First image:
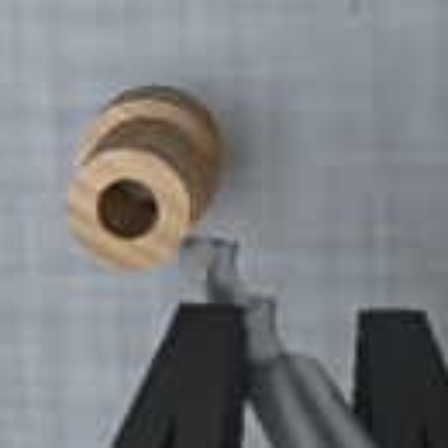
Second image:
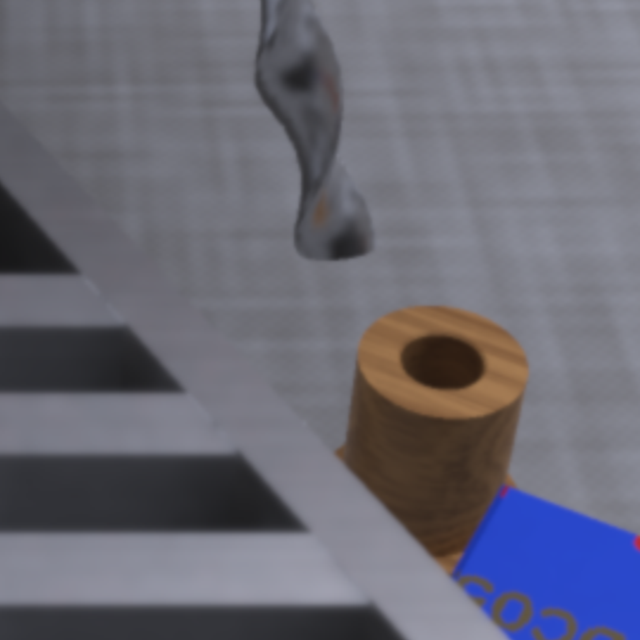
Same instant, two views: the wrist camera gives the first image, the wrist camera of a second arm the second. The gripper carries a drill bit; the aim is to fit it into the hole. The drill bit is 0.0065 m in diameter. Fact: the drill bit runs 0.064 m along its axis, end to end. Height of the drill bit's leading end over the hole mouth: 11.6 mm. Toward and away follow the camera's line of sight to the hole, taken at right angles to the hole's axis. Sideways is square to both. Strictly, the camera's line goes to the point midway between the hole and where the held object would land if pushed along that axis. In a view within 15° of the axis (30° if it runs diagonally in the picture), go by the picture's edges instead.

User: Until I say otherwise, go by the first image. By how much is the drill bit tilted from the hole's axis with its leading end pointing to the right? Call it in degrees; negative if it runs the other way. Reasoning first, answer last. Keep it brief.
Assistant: Leading end at [206, 249]
30 mm back along its center line: [272, 362]
If it were straight, that would be at [176, 364]
The difference has a component of 89.1 px to the right
At about 12.27 px/mm, that's 89.1 / 12.27 = 7.3 mm
Its back end leans asin(7.3 / 30) = 14° that way, so its leading end points to the left
Final answer: -14
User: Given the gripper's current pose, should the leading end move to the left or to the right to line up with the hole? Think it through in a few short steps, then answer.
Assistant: Leading end at [206, 249], hole at [127, 210]
Gap along the axis ≈ 11.6 mm
Pushed straight in, it lands at [214, 216]
Its miss has a component of 84.3 px to the right
Scale that way ≈ 8.95 px/mm
Offset = 84.3 / 8.95 = 9.4 mm
Final answer: left
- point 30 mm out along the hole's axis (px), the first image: [81, 304]
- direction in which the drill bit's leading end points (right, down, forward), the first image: [-0.28, -0.18, 0.94]
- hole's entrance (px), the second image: [442, 360]
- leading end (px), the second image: [336, 248]
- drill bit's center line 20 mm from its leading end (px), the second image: [291, 49]
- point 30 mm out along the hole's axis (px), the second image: [492, 65]
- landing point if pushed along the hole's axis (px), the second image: [324, 354]
